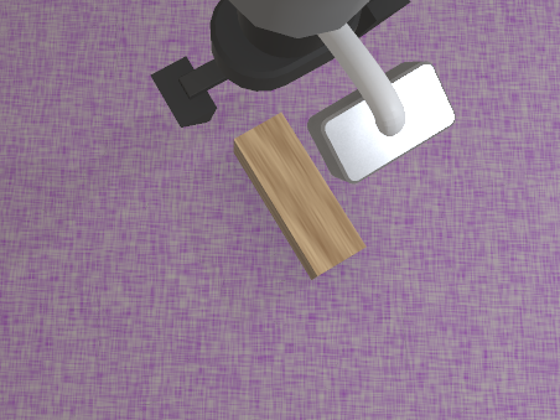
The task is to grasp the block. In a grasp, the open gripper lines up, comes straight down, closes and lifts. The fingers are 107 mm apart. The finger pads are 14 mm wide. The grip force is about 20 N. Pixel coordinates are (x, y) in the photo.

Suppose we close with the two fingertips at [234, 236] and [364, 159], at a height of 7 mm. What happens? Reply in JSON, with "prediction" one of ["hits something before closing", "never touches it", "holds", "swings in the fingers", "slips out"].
{"prediction": "holds"}
